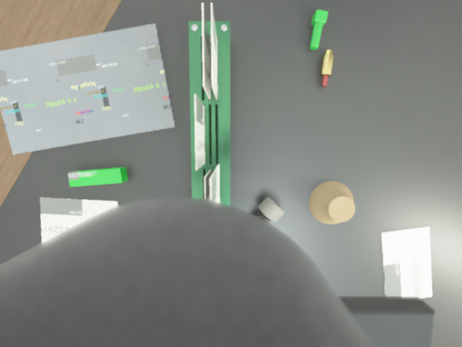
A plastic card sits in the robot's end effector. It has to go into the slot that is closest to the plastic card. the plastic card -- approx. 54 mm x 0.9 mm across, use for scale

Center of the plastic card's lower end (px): (219, 194)
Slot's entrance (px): (204, 197)
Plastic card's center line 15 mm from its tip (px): (218, 198)
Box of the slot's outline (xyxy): [203, 169, 205, 224]
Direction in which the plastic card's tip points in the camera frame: [0.00, -0.12, 0.99]
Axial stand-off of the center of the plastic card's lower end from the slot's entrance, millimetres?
Unclear when looking along the axis: roughly 14 to 39 mm. A side view would help.
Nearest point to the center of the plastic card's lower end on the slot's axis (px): (202, 202)
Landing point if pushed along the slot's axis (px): (219, 190)
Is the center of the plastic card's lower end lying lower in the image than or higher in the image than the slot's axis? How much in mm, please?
6.8 mm higher
